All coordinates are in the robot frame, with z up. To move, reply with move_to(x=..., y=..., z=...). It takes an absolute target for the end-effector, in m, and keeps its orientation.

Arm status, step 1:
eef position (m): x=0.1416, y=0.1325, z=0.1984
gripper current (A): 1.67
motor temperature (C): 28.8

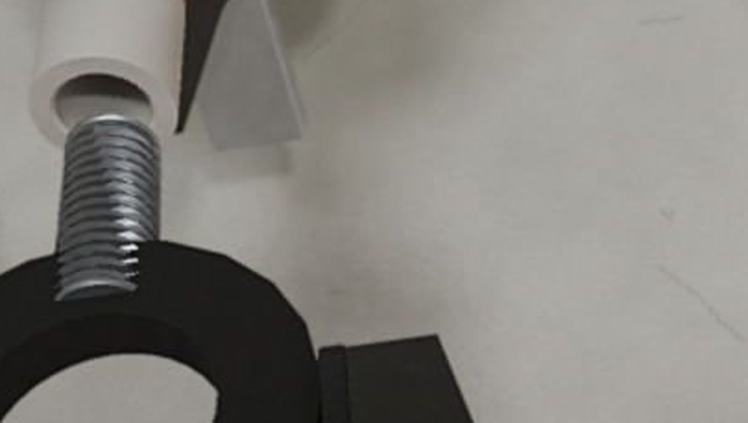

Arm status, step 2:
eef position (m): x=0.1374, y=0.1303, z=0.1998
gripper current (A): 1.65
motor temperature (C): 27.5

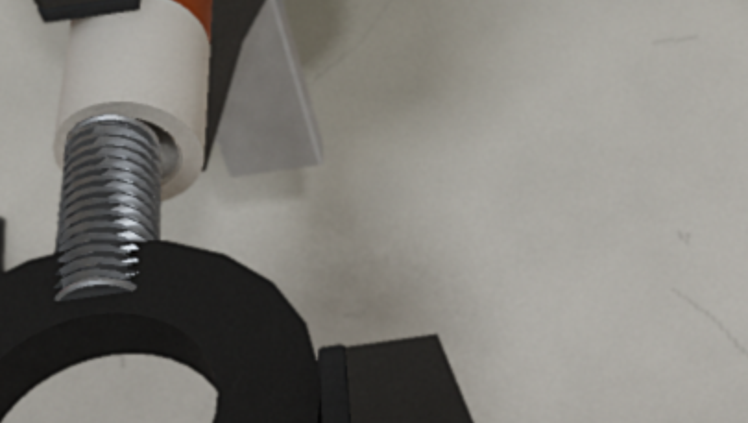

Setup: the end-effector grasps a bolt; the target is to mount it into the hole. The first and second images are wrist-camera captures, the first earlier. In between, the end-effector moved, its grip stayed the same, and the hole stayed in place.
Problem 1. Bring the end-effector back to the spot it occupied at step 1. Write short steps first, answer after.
Now at x=0.1374, y=0.1303, z=0.1998
Move by x=0.0042, y=0.0022, z=-0.0014
x: 0.1374 + 0.0042 = 0.1416
y: 0.1303 + 0.0022 = 0.1325
z: 0.1998 - 0.0014 = 0.1984
Final answer: move_to(x=0.1416, y=0.1325, z=0.1984)

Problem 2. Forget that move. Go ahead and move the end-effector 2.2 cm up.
move_to(x=0.1374, y=0.1303, z=0.2218)
